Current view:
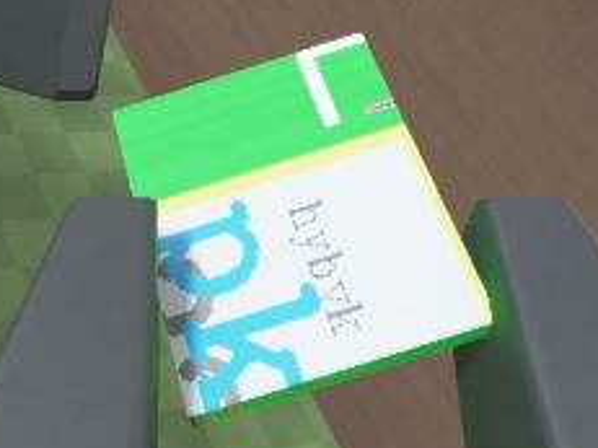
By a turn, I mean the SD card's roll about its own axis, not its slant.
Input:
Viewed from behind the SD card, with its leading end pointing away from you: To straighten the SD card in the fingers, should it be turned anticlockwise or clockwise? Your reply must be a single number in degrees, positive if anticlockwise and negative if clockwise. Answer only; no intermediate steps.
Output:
-13

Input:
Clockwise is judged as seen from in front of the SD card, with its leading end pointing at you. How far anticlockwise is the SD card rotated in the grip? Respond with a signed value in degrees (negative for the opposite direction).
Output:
-13

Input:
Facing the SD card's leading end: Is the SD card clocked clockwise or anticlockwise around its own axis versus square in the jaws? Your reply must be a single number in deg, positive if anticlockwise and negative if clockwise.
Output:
-13
